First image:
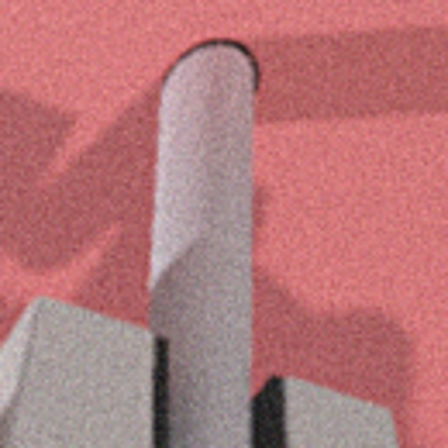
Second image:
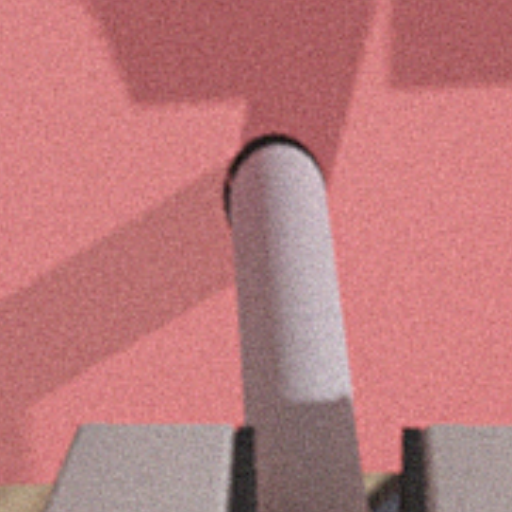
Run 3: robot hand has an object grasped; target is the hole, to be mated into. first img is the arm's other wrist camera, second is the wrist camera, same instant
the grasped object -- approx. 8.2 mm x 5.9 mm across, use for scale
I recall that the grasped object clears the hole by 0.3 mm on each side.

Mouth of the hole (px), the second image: [274, 195]
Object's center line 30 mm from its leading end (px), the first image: [197, 381]
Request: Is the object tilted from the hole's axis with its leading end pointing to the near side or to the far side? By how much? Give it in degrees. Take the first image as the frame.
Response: Far side, 3°
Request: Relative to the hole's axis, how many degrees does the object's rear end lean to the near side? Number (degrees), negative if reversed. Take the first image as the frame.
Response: +3
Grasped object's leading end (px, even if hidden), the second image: [277, 198]
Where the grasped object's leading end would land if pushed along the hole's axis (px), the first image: [207, 84]
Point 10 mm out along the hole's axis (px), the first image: [206, 179]
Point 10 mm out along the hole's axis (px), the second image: [280, 285]
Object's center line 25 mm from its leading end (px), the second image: [304, 469]
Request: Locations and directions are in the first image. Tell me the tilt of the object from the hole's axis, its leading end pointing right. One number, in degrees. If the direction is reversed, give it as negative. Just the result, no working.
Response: 0
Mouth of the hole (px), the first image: [210, 85]
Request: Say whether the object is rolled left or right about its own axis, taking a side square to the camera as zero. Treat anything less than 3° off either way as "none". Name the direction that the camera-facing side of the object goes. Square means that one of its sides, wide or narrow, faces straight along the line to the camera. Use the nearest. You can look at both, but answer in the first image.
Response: Right
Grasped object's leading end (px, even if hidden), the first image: [207, 87]
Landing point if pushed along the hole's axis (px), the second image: [277, 195]
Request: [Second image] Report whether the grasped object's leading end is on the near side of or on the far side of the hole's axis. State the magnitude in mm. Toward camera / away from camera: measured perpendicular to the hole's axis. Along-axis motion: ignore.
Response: 0.0 mm
